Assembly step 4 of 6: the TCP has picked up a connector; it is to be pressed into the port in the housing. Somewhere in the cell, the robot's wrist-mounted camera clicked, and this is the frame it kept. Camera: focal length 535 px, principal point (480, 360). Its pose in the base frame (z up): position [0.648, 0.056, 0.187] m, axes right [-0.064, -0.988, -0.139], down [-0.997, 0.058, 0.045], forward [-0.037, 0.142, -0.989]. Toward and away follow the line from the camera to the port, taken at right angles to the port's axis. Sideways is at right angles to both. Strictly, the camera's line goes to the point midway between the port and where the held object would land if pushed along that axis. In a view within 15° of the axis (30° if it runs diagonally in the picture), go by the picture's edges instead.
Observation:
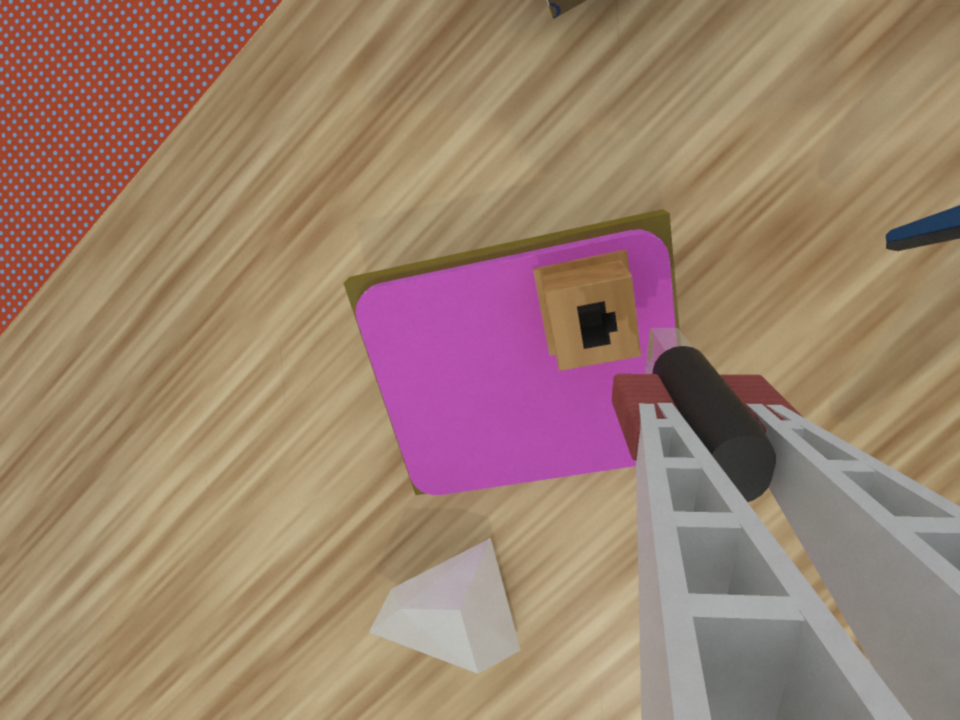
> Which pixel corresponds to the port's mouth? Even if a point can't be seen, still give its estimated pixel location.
(594, 325)

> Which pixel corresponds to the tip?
(660, 349)

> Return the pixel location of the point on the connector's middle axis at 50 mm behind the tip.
(738, 469)

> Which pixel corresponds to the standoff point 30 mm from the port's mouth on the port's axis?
(613, 376)

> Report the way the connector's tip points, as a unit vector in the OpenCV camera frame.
[0.06, -0.40, 0.91]

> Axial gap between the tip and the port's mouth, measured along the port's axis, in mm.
8 mm

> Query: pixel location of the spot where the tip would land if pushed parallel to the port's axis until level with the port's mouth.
(653, 338)

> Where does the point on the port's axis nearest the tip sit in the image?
(598, 336)

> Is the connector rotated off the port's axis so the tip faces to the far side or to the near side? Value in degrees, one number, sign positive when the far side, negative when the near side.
0

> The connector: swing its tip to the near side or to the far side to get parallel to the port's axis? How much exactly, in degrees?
0°

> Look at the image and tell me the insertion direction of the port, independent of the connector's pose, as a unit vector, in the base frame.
[0.37, 0.05, -0.93]

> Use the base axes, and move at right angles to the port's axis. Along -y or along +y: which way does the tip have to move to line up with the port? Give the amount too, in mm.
+y, 15 mm

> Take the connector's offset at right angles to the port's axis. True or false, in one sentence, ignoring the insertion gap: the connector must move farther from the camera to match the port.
False, it must not move farther from the camera.

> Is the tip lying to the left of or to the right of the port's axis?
right

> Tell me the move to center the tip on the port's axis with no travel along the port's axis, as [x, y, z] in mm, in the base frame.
[4.3, 15.2, 2.5]

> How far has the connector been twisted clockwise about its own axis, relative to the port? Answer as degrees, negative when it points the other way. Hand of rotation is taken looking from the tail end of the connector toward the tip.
12

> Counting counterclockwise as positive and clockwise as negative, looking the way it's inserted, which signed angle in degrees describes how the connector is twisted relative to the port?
-12°

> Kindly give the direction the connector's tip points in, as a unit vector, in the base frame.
[0.37, 0.05, -0.93]
